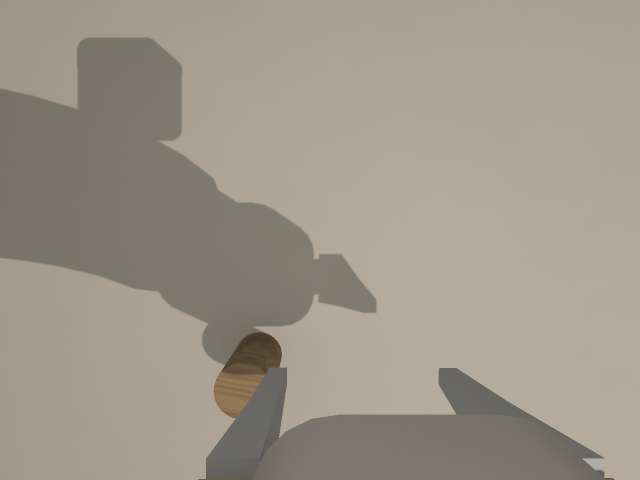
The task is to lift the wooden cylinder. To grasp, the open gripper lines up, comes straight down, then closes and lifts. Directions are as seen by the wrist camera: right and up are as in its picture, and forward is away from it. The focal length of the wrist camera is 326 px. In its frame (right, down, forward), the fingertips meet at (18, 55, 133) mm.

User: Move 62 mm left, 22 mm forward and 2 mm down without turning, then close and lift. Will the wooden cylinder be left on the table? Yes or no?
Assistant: Yes

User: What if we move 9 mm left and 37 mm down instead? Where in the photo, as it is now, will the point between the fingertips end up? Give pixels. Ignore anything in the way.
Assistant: (341, 467)

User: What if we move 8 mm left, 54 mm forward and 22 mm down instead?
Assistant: (336, 374)
